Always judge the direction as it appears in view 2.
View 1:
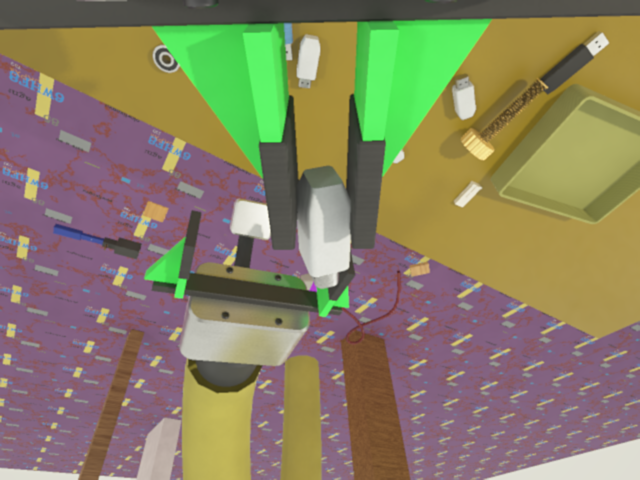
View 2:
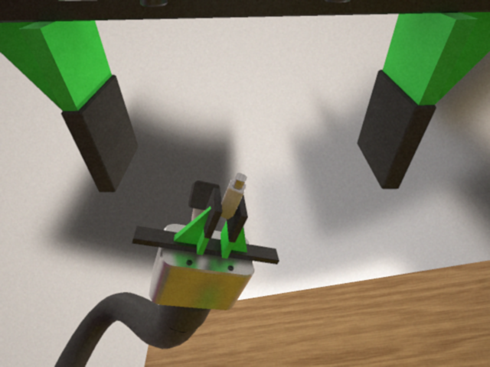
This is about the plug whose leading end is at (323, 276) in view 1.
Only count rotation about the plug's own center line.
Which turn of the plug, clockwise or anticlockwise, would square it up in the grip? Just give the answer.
anticlockwise
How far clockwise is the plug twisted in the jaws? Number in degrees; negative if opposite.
18
